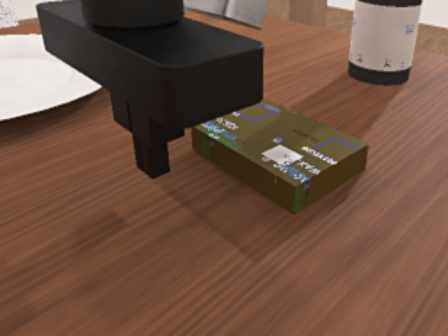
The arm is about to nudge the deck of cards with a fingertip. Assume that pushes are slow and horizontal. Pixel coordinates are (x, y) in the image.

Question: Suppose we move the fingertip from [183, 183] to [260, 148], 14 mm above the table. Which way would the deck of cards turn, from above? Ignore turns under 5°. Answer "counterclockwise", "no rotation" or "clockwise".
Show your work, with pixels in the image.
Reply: In the image, it goes mostly right.
The center of mass is at [277, 147]. Projected to the push's height, it's at [277, 140].
The push's line passes through the center of mass.
Pushing right, through the center of mass, slides it with almost no turn.
Answer: no rotation
